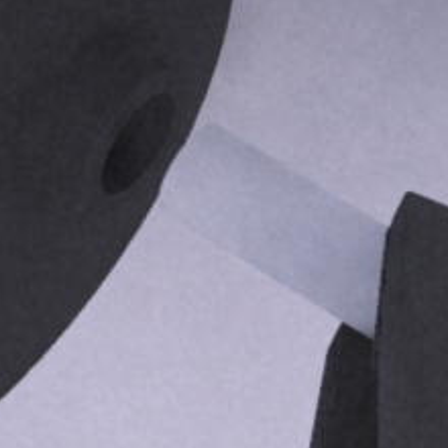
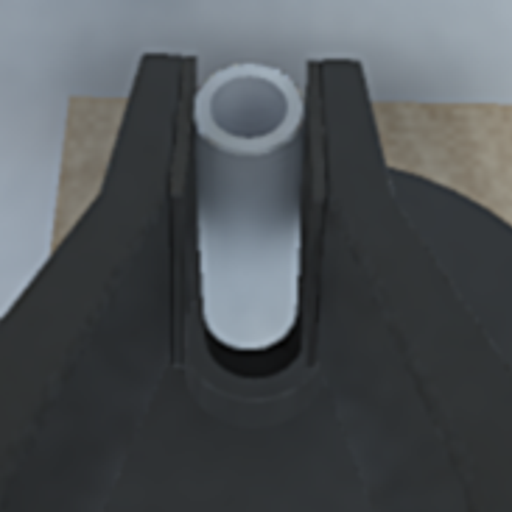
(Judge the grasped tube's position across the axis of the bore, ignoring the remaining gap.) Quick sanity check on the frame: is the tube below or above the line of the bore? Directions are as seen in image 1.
Above
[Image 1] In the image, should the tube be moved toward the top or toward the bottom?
Bottom
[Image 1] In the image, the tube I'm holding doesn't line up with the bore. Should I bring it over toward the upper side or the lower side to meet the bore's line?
lower
